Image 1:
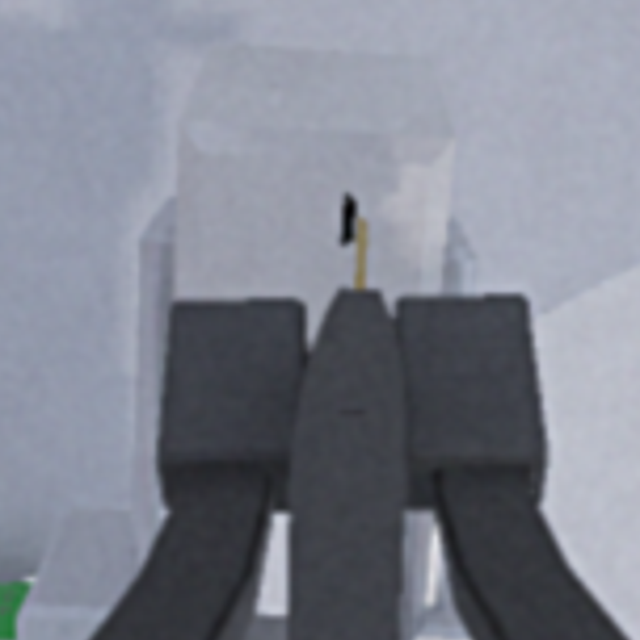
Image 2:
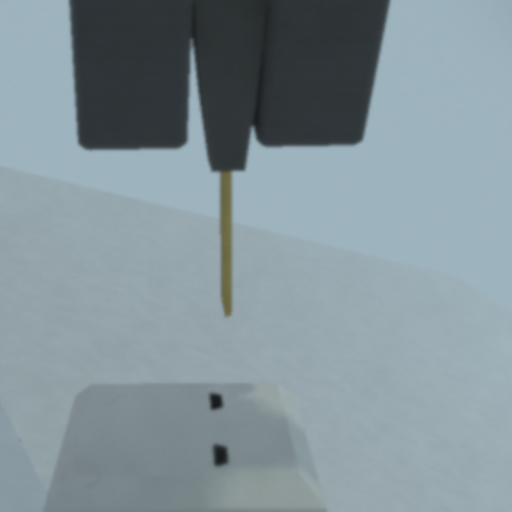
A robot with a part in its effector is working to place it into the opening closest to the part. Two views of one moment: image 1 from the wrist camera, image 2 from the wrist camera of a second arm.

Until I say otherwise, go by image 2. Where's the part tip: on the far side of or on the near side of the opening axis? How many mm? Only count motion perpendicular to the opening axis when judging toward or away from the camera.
Far side, 1.6 mm

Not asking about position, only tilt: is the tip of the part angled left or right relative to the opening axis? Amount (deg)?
Right, 1°

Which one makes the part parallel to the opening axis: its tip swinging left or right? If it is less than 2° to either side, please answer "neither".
neither

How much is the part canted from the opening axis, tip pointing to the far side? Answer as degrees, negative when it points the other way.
+7

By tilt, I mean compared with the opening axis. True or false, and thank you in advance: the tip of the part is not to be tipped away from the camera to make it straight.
True
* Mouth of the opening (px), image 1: (348, 220)
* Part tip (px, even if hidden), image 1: (362, 236)
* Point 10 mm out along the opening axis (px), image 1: (349, 253)
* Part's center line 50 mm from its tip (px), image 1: (345, 589)
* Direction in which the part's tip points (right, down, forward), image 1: [0.02, -0.49, 0.87]
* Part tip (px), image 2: (226, 309)
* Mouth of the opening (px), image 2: (216, 401)
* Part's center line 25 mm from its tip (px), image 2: (225, 52)
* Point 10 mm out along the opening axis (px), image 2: (217, 311)
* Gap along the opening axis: 9.7 mm
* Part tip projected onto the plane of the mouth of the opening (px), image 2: (225, 396)
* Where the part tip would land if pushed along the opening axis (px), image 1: (361, 205)

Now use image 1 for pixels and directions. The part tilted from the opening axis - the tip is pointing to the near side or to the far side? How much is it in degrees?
Near side, 7°

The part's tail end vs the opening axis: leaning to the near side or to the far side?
Far side

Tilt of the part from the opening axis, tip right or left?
Right

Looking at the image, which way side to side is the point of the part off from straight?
Right
